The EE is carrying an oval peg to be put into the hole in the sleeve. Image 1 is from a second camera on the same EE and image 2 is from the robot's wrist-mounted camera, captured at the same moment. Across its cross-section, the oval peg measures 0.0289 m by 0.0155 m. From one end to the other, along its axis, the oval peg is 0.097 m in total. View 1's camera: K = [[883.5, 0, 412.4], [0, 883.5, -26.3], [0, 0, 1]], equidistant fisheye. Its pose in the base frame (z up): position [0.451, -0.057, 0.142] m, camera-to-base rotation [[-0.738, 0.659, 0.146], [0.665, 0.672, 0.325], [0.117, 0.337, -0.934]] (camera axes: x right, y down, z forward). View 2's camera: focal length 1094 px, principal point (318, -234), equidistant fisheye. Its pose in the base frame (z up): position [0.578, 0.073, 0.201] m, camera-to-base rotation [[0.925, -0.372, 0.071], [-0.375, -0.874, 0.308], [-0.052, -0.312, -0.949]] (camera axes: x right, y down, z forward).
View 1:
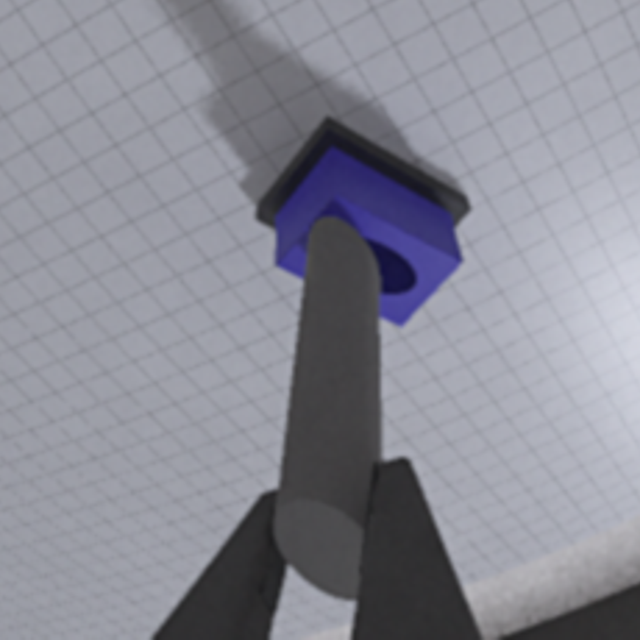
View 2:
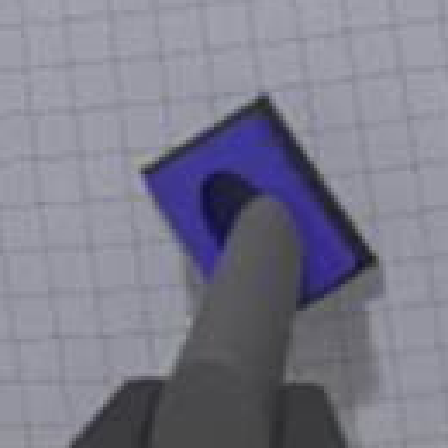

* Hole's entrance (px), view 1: (370, 265)
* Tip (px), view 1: (344, 263)
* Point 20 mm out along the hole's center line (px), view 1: (376, 315)
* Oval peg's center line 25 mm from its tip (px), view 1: (341, 318)
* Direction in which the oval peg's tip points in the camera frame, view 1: [-0.04, -0.21, 0.98]
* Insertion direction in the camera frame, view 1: [-0.12, -0.34, 0.93]
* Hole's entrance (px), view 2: (245, 227)
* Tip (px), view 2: (265, 260)
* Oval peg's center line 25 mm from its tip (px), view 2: (255, 295)
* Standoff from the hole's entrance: 4 mm
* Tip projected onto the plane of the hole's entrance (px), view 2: (267, 257)
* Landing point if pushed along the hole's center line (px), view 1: (343, 253)
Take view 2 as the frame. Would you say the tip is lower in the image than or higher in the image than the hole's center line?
Lower
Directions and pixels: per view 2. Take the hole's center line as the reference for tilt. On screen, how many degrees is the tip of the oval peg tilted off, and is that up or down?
9°, up
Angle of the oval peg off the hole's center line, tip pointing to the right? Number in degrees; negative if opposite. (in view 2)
-1
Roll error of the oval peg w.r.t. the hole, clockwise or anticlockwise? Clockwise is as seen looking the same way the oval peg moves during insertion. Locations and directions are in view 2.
Clockwise
